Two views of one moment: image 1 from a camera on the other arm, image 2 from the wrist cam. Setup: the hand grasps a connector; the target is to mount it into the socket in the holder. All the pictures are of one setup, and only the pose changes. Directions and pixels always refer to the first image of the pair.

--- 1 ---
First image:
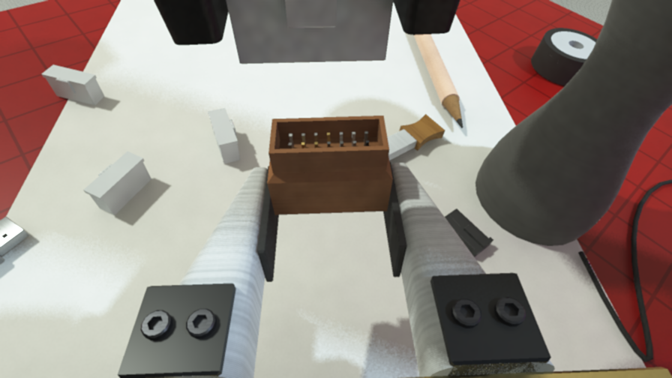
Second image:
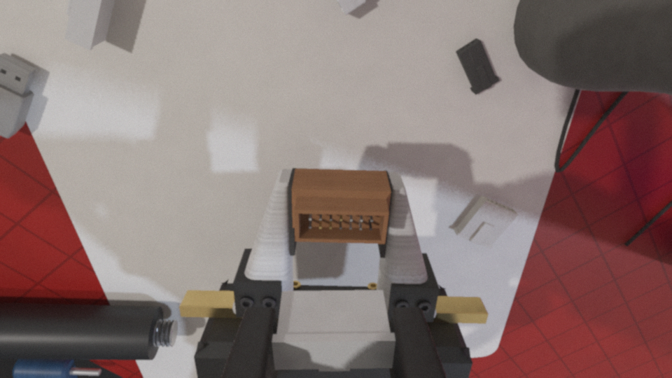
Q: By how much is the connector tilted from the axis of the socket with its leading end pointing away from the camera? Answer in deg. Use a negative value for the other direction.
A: -0.4
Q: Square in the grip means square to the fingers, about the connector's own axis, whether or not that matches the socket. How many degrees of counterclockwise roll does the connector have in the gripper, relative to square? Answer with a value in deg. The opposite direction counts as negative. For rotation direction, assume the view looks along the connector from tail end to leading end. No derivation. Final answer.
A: -0.4
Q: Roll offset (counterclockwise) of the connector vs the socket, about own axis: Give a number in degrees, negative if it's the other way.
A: 1.5
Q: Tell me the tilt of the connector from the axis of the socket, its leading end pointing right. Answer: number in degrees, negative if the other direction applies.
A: -1.2
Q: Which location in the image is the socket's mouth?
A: (328, 133)
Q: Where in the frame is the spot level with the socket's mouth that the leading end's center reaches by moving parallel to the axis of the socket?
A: (319, 148)
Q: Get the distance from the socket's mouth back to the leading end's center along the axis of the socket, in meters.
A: 0.0244

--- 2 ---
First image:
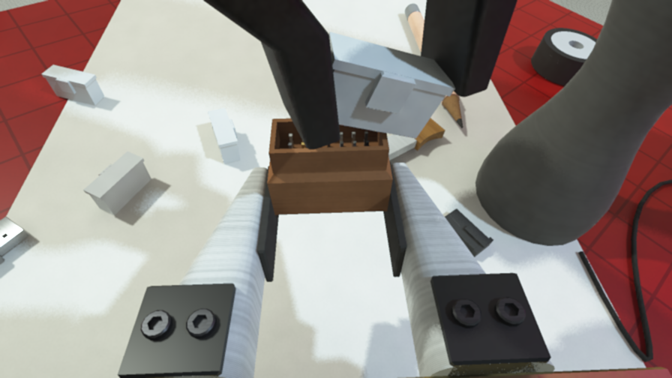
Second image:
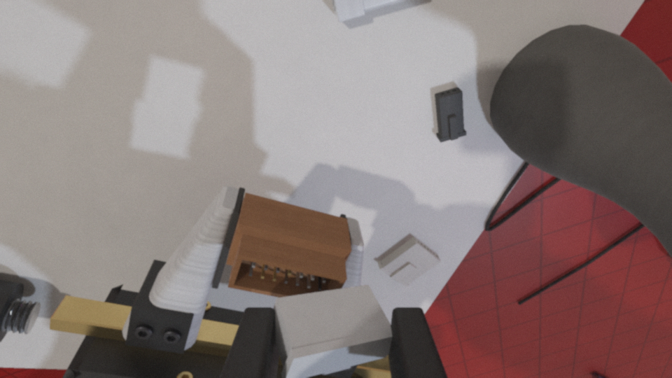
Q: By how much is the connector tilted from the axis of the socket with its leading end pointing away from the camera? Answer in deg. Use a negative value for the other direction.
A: -2.2
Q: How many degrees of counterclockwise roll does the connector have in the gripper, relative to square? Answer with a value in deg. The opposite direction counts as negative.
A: -17.4
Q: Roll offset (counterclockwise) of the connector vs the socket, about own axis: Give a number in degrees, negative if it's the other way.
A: 4.7
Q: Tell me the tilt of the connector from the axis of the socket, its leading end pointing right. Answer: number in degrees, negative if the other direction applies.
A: -19.6
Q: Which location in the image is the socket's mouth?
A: (328, 133)
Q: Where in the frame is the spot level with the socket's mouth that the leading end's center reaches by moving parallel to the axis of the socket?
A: (363, 131)
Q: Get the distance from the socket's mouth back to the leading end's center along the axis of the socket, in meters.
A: 0.0042
